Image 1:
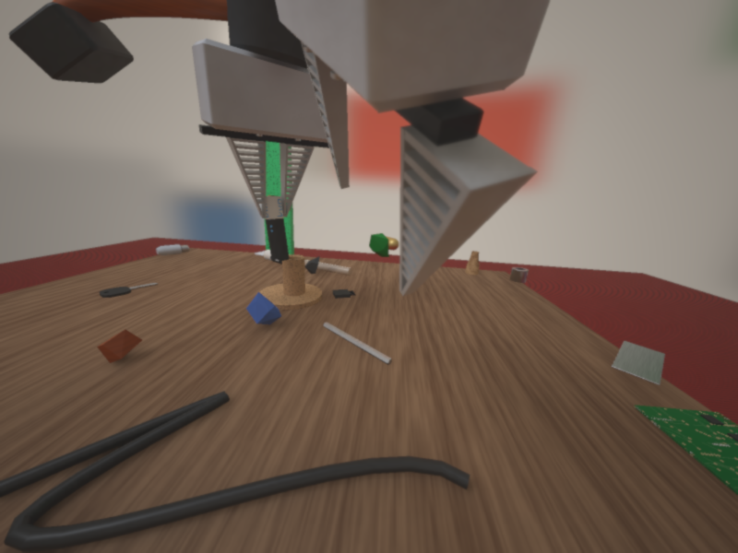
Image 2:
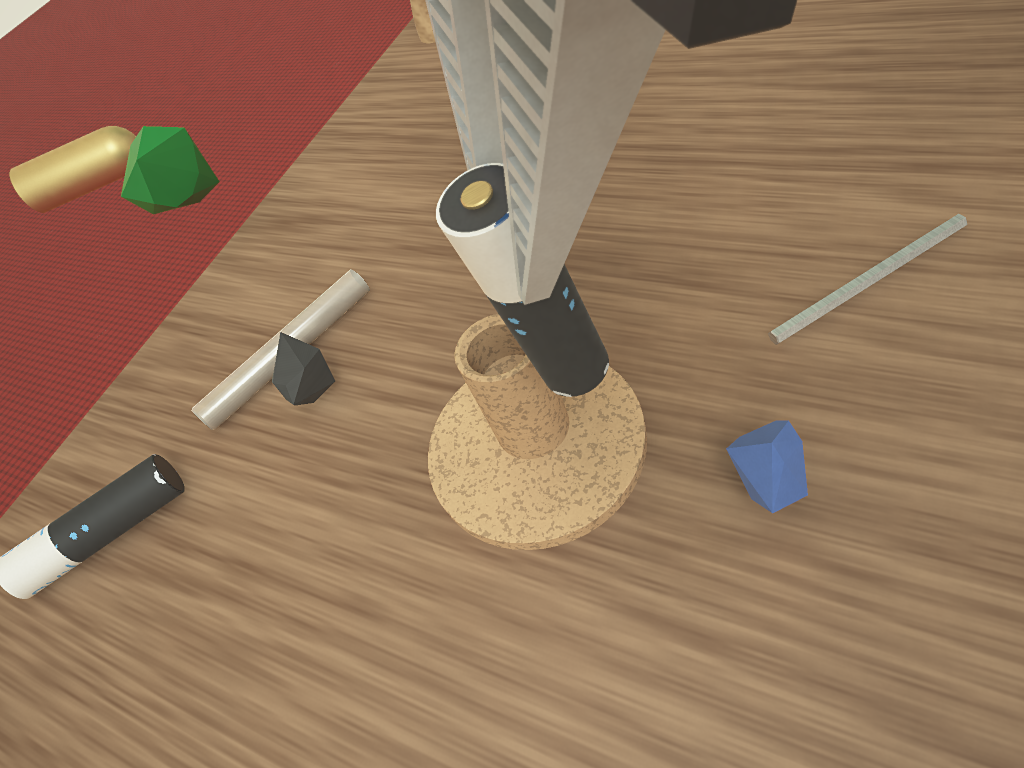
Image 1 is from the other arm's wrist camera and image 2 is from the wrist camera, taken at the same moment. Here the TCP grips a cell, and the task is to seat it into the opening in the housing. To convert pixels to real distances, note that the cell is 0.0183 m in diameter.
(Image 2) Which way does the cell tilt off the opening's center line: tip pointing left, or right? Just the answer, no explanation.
right
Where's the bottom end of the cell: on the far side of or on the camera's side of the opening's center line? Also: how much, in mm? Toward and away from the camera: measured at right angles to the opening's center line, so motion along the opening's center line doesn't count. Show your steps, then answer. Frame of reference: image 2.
Image 2: tip at [575, 366], opening at [495, 345]
Image 1: tip at [280, 259], opening at [293, 257]
Let g be the gap along the axis, d the offset away from image 2's camera, and s the offset to the right in image 2
s ≈ 18.5 mm
In image 2 it looks -14.1 mm out along the axis: 0.68 g + 0.73 d - 0.05 s = -14.1
In image 1 it looks -3.1 mm out along the axis: 0.97 g + 0.07 d - 0.22 s = -3.1
Solving: g = 2.5 mm, d = -20.3 mm
=> camera's side, 20.3 mm
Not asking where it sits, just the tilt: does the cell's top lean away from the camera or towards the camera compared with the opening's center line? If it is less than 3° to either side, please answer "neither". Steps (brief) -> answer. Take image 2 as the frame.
Tip at [575, 366]
50 mm back along its center line: [507, 247]
If it were straight, that would be at [529, 225]
The difference has a component of 10.6 px towards the camera
At about 3.12 px/mm, that's 10.6 / 3.12 = 3.4 mm
Its top leans asin(3.4 / 50) = 4° that way, so its tip points away from the camera
=> towards
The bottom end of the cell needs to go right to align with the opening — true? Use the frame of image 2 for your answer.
no
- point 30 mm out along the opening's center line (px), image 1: [292, 231]
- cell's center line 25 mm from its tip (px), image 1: [277, 236]
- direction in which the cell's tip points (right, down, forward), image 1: [0.07, 0.97, 0.23]
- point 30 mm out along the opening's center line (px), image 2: [462, 272]
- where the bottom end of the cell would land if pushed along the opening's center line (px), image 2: [577, 372]
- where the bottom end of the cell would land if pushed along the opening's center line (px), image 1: [280, 262]
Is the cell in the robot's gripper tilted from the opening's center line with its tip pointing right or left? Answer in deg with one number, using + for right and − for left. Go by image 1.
6
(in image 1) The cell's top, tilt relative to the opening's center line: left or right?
left
